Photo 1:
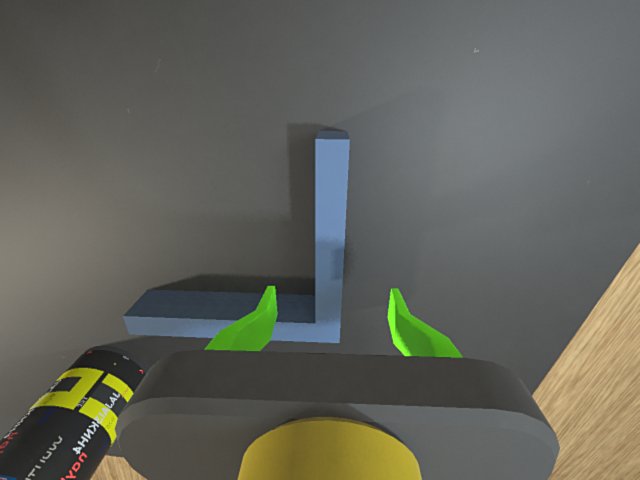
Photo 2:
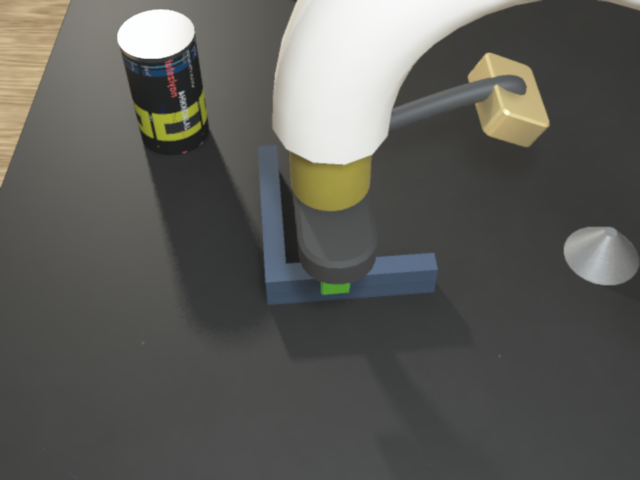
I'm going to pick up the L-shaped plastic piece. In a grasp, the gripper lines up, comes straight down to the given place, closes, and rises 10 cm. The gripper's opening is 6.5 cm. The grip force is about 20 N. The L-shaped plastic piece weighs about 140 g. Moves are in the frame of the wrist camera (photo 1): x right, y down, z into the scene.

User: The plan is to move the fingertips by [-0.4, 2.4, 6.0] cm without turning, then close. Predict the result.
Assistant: A finger hits the L-shaped plastic piece on the way in.

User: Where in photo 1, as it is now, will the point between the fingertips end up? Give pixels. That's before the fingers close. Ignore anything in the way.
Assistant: [324, 316]
